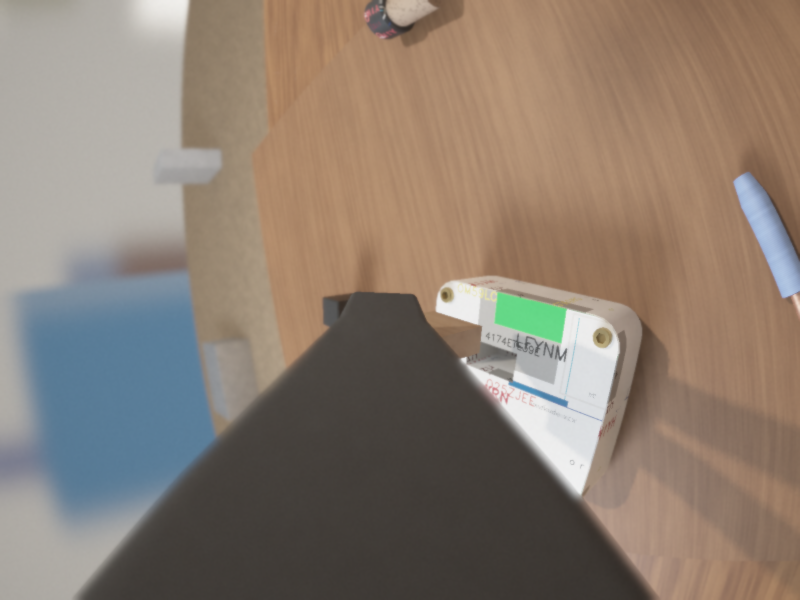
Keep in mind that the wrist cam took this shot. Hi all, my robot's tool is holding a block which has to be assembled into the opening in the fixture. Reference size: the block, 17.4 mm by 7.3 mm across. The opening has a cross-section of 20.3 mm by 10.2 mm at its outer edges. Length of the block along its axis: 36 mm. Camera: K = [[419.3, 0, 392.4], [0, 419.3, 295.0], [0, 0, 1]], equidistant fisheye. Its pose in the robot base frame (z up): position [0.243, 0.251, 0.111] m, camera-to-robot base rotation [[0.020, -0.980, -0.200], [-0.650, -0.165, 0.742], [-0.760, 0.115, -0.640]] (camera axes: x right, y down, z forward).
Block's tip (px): (456, 330)
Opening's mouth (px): (490, 359)
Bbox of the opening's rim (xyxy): [465, 337, 517, 383]
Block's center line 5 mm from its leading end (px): (443, 334)
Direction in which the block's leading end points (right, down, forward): [0.76, -0.12, 0.64]
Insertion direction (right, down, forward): [0.76, -0.12, 0.64]

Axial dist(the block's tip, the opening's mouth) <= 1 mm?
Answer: No
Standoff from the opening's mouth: 25 mm
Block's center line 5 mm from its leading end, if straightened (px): (443, 334)

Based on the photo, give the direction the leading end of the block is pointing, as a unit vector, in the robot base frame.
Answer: [0.00, 0.00, -1.00]

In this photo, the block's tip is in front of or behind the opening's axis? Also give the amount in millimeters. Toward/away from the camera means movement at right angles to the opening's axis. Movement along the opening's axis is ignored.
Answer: In front, 12 mm

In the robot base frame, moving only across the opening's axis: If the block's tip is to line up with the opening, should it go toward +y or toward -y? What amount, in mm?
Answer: +y, 5 mm

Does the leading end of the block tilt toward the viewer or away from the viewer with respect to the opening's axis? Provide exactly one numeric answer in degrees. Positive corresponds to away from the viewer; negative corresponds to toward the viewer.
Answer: -0.2

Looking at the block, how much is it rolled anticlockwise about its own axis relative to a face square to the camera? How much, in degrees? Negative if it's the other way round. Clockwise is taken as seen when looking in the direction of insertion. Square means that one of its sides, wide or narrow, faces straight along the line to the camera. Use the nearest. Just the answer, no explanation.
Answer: -26.0

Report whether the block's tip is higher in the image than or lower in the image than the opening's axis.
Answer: Higher

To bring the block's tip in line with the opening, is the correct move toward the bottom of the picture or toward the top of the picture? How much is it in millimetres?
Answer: Down, 11 mm
